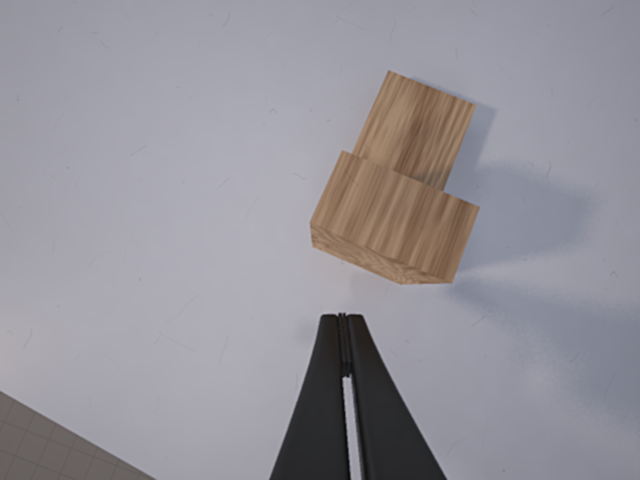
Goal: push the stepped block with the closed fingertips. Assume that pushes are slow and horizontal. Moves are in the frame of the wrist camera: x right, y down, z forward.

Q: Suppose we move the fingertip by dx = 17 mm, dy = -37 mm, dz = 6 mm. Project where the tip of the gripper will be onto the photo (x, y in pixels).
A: [381, 226]

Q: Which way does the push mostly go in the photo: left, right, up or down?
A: up

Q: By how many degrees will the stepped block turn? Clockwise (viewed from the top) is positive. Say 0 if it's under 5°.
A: 0

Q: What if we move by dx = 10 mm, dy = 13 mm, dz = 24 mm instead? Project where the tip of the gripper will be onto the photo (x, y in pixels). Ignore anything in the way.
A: [358, 334]
